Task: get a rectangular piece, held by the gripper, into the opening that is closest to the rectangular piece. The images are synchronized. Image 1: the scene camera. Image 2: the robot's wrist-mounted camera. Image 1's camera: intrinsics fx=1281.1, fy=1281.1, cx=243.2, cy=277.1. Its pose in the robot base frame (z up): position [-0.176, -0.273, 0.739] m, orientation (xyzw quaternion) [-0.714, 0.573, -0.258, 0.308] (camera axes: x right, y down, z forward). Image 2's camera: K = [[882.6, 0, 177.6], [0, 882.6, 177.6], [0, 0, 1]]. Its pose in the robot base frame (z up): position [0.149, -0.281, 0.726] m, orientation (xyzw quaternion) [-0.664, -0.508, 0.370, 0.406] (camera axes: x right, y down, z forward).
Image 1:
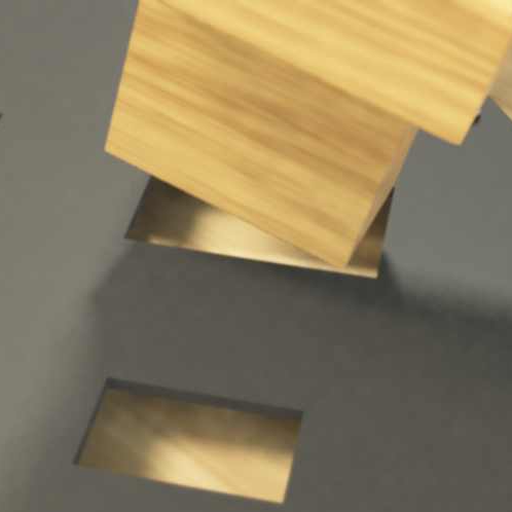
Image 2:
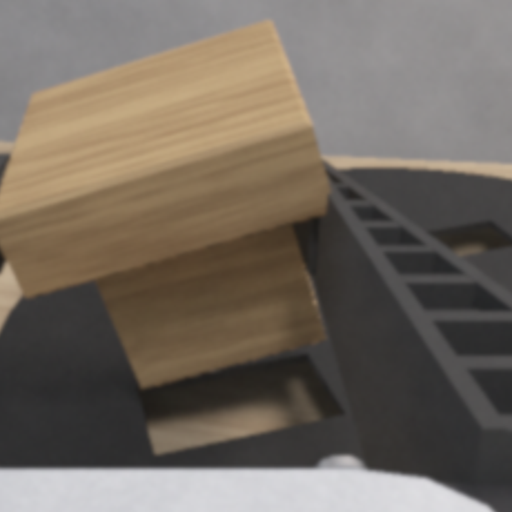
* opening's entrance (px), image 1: [262, 211]
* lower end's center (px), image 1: [249, 176]
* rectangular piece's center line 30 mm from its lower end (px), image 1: [302, 22]
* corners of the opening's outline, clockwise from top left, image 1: [160, 152], [395, 186], [376, 277], [123, 238]
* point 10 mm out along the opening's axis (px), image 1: [264, 165]
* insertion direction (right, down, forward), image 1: [-0.02, 0.74, 0.68]
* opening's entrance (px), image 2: [237, 400]
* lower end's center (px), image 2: [230, 335]
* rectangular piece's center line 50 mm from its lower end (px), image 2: [161, 146]
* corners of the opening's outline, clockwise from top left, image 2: [136, 386], [308, 353], [346, 414], [155, 454]
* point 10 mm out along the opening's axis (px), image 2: [234, 363]
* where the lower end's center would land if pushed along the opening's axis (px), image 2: [233, 381]
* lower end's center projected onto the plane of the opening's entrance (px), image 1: [248, 236]
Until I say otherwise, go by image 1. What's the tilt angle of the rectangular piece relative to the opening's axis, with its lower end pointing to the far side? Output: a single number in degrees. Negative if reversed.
1
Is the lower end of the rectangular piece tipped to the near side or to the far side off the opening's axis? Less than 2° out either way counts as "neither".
neither
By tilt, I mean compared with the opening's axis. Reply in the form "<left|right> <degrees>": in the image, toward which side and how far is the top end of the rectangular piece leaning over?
right 14
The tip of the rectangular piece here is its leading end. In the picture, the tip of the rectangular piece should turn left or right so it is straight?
right
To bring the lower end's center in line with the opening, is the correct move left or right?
right
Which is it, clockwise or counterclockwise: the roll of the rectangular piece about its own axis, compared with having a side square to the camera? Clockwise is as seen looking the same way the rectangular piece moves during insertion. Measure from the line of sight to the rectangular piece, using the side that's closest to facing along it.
clockwise
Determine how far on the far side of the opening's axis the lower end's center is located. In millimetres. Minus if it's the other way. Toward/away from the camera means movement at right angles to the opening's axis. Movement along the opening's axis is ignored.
-6.6
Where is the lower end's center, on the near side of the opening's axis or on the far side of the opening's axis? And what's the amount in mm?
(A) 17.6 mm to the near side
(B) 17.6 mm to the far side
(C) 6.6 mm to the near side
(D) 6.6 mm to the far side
C
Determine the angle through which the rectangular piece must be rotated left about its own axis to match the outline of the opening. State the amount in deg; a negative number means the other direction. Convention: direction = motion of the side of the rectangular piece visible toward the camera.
-12
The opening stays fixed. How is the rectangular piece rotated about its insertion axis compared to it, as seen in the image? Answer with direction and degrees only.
clockwise 12 degrees
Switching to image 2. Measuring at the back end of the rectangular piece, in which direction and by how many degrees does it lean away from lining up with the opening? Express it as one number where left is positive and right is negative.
+13°
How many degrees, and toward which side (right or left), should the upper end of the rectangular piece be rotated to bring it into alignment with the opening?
13° to the right
